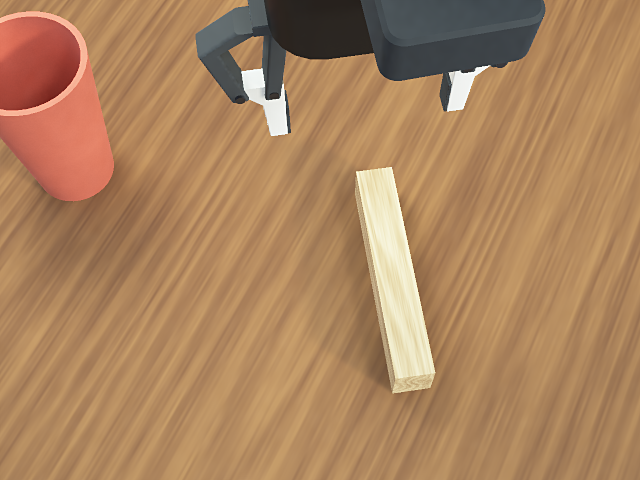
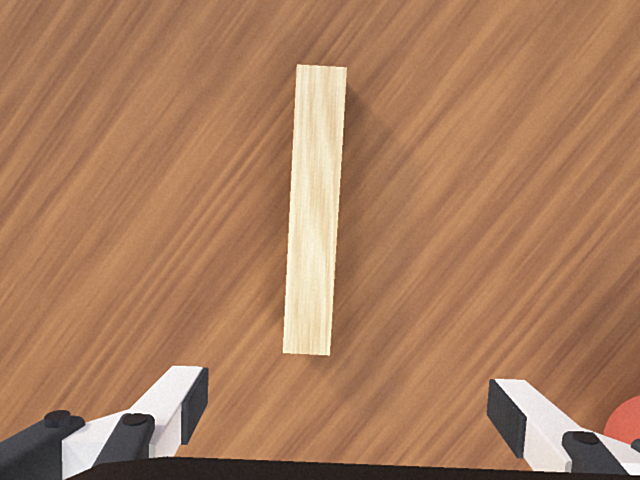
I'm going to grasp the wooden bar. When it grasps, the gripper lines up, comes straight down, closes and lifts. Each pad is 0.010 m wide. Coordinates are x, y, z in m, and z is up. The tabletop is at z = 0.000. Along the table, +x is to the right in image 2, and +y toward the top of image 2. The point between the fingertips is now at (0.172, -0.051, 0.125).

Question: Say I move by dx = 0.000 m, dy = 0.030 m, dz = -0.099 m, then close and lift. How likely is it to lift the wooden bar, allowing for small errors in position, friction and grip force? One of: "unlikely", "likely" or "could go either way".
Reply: could go either way

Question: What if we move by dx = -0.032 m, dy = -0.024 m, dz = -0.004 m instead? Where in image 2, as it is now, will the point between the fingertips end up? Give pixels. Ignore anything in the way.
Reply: (233, 465)

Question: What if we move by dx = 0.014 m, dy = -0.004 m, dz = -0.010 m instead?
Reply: (393, 389)
